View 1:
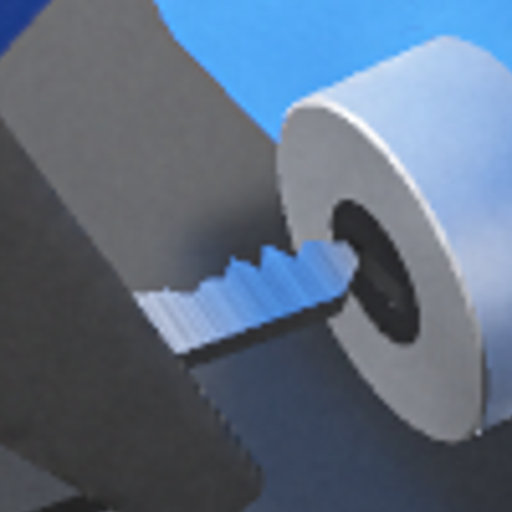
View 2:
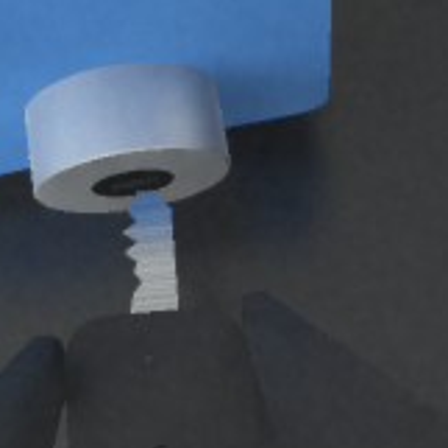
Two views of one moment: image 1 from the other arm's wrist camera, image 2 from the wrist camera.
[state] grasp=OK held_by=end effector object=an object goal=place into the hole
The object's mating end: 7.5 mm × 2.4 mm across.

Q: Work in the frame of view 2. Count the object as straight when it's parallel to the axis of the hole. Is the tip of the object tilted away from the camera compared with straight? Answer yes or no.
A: yes
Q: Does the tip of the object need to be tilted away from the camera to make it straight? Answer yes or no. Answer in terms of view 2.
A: no
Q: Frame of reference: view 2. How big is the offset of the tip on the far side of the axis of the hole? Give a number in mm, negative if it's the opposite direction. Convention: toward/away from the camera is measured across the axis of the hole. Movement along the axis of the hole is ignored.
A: -5.6
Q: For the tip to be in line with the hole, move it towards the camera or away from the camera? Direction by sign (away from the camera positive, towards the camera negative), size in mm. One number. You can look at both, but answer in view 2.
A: 5.6
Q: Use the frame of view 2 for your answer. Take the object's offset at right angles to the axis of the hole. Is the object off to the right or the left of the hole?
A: It's off to the right.
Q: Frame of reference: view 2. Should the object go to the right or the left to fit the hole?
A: It should go to the left.
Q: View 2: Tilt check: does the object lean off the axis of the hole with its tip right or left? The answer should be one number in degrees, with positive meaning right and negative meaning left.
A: 5
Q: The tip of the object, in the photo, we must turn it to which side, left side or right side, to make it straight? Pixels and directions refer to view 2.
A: left
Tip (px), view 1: (352,262)
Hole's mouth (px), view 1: (375,272)
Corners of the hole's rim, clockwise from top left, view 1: (348,232), (401,287), (402,313), (349,258)
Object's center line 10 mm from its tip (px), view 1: (243,300)
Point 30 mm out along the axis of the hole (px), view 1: (61,428)
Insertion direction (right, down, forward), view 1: [0.83, -0.38, 0.40]
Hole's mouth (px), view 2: (132,183)
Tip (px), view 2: (145,194)
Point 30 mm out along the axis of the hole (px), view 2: (162,371)
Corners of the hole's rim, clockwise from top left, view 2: (106,186), (156,176), (159,181), (110,190)
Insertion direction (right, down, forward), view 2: [-0.15, -0.96, 0.25]
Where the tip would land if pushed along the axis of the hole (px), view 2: (141,171)
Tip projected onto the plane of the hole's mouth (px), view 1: (389,243)
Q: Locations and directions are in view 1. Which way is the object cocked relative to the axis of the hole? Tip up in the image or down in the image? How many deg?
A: 6 degrees down
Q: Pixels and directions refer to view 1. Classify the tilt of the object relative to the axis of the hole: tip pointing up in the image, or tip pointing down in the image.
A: Down
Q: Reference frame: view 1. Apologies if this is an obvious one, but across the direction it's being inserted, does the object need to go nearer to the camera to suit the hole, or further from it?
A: further
